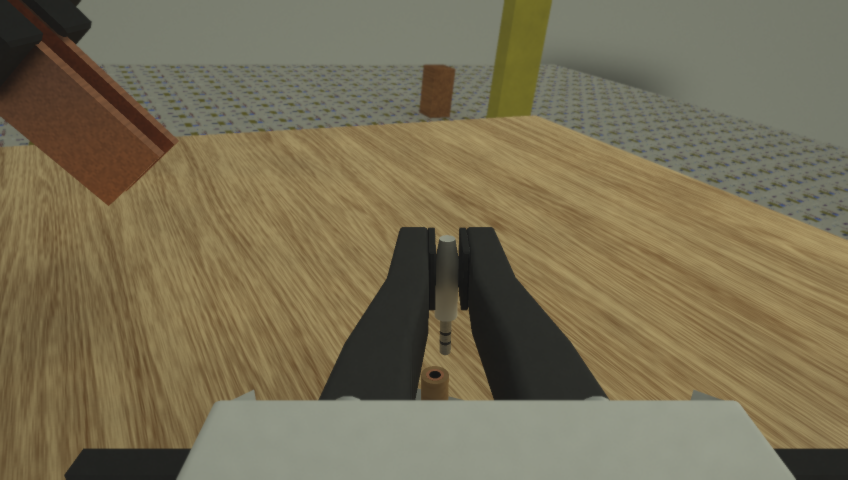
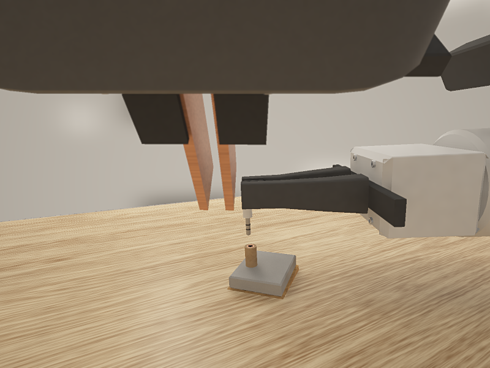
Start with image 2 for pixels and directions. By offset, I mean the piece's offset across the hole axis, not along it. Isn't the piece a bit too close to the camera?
No

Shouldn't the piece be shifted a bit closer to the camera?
Yes

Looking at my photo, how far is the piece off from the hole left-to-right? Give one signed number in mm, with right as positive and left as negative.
-1 mm
